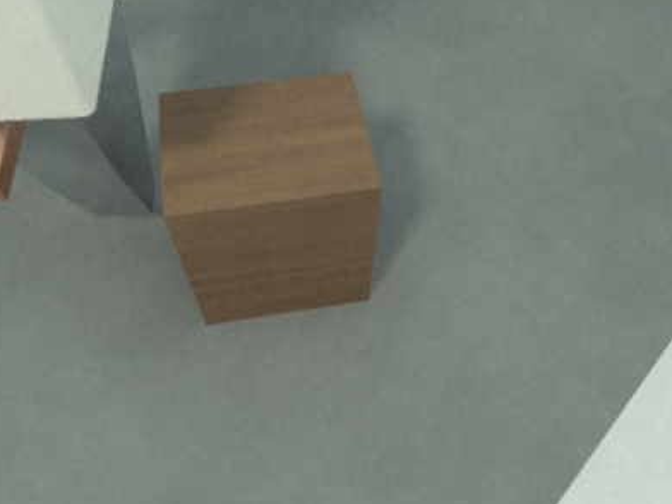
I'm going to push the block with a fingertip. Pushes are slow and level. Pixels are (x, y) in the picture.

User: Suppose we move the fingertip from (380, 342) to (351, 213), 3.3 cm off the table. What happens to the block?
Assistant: It slides, and turns counterclockwise by about 35° (seen from above).
